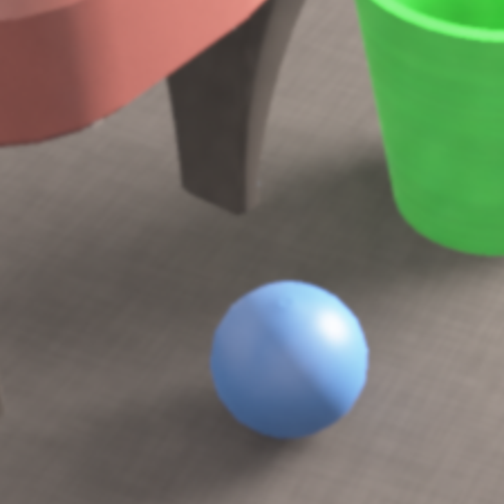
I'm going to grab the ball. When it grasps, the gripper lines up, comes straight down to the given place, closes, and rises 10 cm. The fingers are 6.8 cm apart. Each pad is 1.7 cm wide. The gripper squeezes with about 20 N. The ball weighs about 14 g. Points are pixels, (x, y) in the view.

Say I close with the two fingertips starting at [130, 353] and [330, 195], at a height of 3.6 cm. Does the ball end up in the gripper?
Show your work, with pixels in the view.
Way in: clear.
Between the pads: nothing. They close 0.2 cm short of it.
Answer: No
